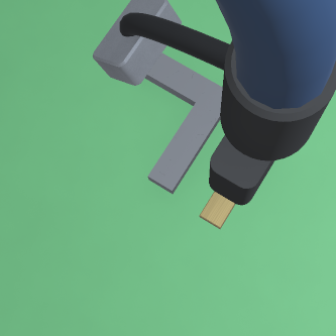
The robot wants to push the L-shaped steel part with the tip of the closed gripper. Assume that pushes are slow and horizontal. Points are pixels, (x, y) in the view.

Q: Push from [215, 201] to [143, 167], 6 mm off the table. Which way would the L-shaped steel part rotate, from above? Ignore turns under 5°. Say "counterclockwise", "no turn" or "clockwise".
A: clockwise
